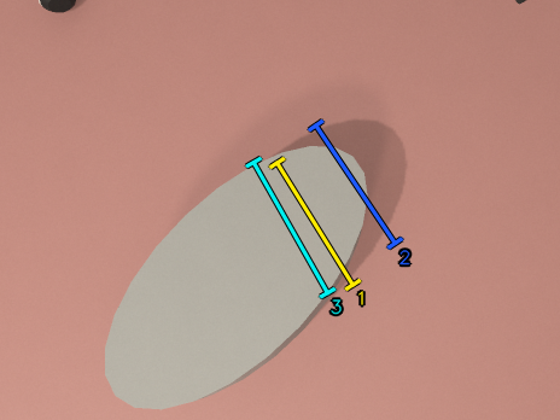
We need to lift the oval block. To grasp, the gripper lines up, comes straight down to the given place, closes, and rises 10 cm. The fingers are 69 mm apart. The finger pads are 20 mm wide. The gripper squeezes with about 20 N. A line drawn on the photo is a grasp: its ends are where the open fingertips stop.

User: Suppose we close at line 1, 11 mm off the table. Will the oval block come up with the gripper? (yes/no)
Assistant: yes
